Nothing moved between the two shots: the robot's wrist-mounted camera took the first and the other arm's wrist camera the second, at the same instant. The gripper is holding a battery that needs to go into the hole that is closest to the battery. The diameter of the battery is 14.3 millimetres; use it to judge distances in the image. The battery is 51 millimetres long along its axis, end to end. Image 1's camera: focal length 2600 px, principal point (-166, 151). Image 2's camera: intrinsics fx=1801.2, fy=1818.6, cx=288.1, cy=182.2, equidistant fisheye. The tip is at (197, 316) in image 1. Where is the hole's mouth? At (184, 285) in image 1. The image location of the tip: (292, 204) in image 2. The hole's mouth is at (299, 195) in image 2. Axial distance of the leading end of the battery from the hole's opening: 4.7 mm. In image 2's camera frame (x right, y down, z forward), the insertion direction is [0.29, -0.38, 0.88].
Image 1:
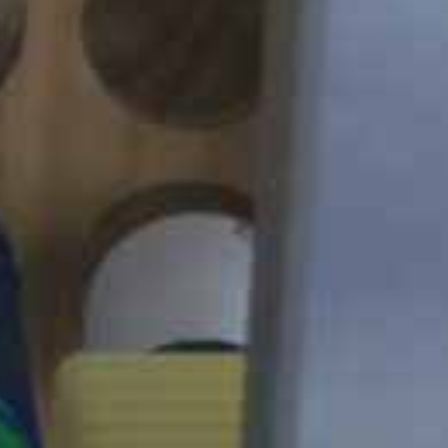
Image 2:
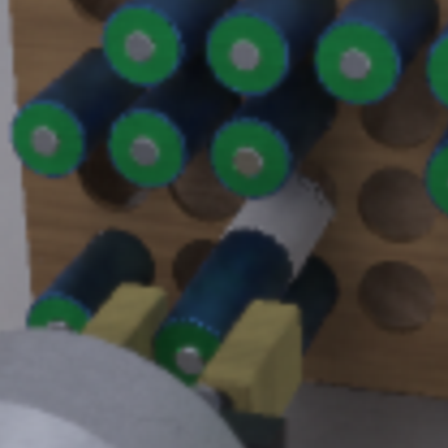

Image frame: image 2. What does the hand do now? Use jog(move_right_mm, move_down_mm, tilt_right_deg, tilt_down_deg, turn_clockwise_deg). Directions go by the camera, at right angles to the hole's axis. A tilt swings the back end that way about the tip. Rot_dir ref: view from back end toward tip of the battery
jog(-0.1, 0.3, 2, -7, 0)
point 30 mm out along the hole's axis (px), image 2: (249, 264)
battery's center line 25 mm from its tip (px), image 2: (245, 276)
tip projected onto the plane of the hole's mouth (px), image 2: (300, 194)
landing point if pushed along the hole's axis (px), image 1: (188, 286)
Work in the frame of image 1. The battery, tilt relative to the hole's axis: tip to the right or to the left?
right
